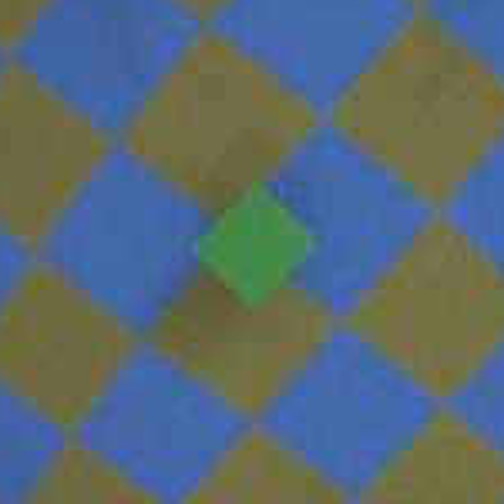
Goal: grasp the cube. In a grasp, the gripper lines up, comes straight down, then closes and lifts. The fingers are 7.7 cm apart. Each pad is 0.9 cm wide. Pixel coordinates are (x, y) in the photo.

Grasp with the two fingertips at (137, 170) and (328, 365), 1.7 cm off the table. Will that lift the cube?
Yes.
